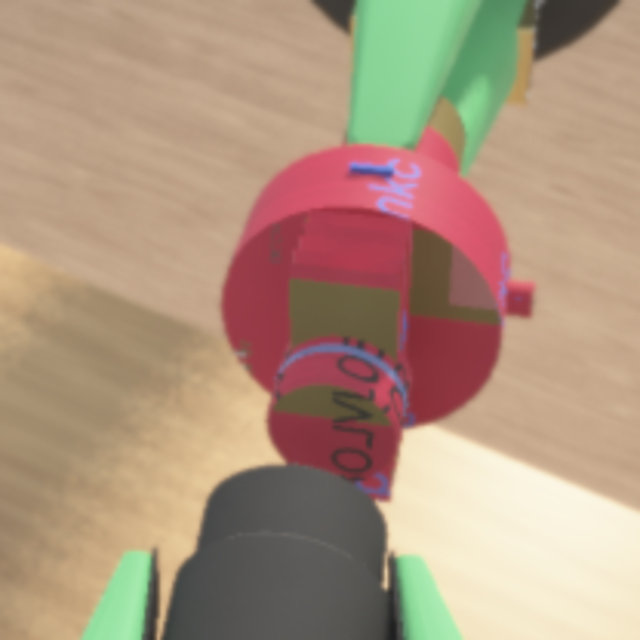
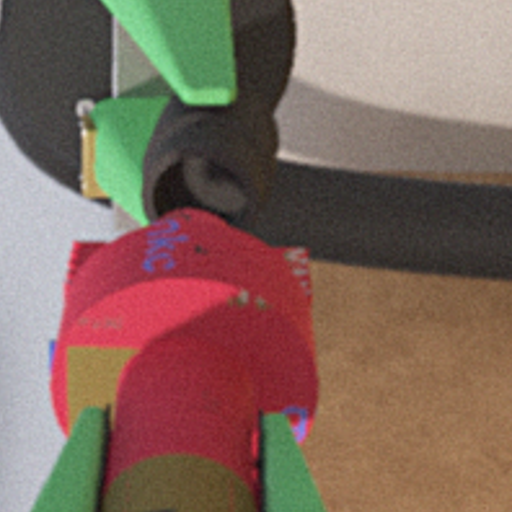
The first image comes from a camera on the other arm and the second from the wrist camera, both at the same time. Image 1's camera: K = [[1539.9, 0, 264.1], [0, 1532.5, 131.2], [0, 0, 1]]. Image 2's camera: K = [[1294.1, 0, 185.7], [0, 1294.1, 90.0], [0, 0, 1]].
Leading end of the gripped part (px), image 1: (330, 434)
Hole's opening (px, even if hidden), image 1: (296, 522)
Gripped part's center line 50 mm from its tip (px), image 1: (390, 201)
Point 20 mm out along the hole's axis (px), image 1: (317, 388)
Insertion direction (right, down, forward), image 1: [-0.15, 0.61, -0.78]
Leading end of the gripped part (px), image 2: (189, 251)
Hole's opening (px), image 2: (199, 201)
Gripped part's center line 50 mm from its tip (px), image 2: (181, 465)
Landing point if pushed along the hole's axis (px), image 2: (200, 213)
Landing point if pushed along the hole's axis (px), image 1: (317, 526)
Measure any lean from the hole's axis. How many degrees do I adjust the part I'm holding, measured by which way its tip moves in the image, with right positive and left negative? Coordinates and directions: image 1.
4.1°
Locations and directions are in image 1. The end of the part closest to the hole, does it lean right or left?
It leans left.
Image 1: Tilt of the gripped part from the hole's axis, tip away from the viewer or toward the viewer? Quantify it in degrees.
Toward, 6.2 deg
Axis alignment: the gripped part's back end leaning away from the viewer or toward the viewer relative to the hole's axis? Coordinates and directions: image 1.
Away
